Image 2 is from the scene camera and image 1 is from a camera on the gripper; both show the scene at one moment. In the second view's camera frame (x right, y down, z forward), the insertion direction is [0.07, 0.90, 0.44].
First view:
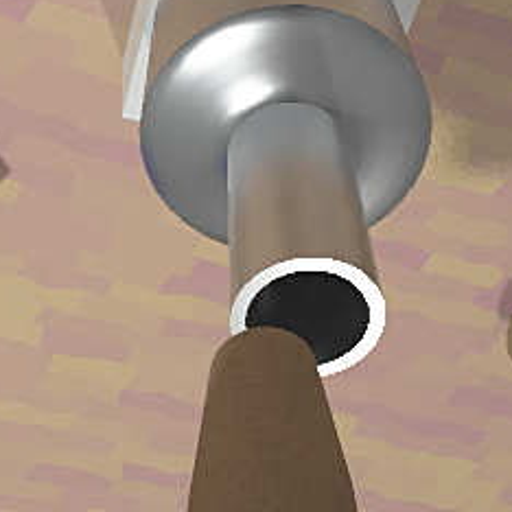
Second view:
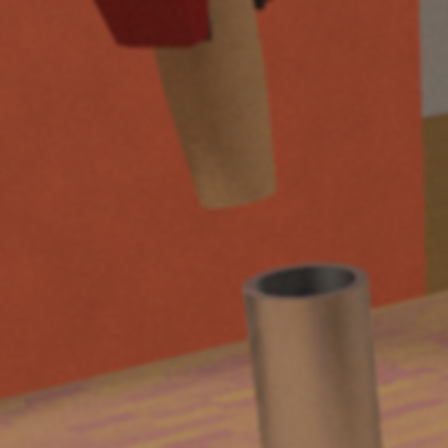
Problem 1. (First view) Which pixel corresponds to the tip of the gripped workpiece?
(263, 371)
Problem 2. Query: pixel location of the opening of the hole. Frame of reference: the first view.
(307, 319)
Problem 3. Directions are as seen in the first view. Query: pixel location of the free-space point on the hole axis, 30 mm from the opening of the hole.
(326, 485)
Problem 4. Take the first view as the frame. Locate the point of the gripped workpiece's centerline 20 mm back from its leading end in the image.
(270, 487)
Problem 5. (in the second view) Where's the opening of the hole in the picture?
(305, 281)
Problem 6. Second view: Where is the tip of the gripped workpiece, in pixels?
(238, 197)
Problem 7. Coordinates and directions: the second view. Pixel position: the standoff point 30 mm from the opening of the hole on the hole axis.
(289, 127)
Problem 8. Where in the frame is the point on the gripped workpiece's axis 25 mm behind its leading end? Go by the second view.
(210, 64)
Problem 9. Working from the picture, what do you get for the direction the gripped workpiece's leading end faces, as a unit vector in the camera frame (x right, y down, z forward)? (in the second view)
[0.17, 0.90, 0.39]
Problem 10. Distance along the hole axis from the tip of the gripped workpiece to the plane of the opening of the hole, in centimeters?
1.84 cm
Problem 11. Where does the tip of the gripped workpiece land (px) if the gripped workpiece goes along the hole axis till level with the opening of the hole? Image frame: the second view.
(249, 291)
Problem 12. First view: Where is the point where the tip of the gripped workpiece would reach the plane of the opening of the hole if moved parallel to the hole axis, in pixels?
(258, 279)
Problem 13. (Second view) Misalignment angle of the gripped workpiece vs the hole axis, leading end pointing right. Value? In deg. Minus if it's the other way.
6
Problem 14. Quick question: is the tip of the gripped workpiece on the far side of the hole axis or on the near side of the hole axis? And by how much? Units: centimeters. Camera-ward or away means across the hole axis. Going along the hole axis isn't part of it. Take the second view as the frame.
Near side, 0.29 cm
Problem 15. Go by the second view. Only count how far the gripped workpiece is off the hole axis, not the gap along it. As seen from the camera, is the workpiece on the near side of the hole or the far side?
near
